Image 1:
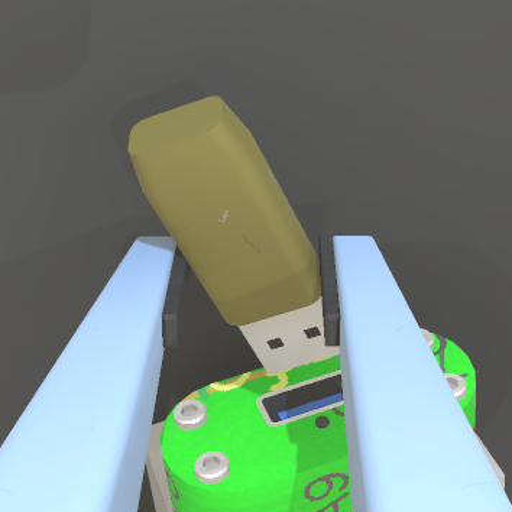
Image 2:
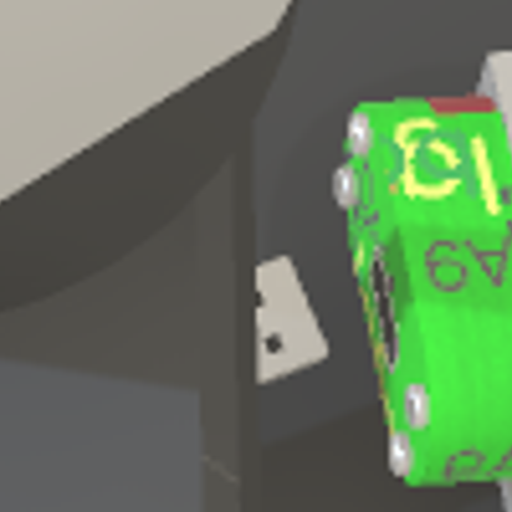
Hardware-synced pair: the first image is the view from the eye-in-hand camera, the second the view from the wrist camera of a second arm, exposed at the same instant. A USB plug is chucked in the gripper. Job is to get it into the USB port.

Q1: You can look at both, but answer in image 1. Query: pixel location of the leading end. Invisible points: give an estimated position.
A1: [309, 351]
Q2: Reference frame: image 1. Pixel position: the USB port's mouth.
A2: [308, 397]
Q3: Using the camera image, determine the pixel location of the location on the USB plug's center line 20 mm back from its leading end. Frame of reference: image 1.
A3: [251, 254]
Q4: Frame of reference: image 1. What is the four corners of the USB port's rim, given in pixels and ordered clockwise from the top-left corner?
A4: [260, 399], [343, 372], [356, 396], [272, 423]
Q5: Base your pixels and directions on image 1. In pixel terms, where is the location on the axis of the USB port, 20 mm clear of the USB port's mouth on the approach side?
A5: [297, 288]
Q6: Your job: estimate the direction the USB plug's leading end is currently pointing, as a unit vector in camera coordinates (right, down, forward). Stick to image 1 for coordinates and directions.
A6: [0.36, 0.72, 0.60]
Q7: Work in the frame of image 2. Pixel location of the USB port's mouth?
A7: [384, 309]
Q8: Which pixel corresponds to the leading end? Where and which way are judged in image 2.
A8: [304, 308]
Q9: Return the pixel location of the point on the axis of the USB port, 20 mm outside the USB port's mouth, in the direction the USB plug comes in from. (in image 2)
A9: [206, 322]
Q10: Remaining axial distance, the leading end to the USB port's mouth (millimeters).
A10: 9 mm
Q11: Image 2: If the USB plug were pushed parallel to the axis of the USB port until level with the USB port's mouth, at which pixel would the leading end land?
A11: [385, 302]
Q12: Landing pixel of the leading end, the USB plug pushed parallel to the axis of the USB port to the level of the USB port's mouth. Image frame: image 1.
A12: [313, 400]
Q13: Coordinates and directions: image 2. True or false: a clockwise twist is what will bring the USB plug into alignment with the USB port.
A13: False
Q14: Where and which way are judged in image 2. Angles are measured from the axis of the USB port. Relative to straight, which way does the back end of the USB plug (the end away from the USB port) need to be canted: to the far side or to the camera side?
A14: Far side
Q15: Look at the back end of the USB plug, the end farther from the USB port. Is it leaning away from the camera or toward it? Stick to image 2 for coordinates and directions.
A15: Toward it
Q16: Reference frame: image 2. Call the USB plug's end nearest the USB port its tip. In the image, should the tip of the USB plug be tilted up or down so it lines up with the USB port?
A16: down
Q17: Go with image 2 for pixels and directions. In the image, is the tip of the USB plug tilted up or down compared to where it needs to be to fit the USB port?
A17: up
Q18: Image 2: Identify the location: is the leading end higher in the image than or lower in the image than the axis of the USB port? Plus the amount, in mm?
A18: 1 mm higher
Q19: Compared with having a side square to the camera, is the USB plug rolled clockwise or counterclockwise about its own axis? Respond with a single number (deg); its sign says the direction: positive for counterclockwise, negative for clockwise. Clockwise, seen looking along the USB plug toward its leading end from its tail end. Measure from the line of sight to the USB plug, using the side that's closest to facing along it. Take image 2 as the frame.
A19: 6
